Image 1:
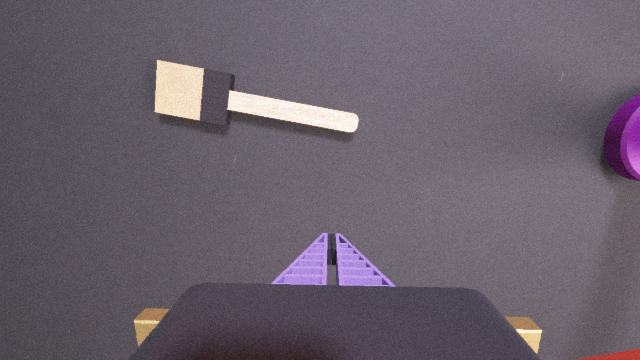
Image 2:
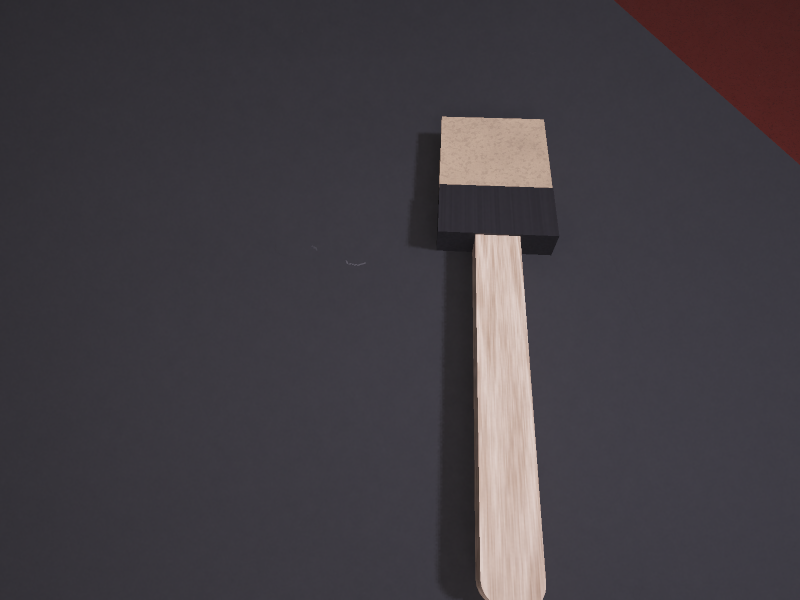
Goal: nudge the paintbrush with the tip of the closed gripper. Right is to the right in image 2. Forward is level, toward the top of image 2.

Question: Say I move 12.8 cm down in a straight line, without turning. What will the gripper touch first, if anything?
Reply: Nothing
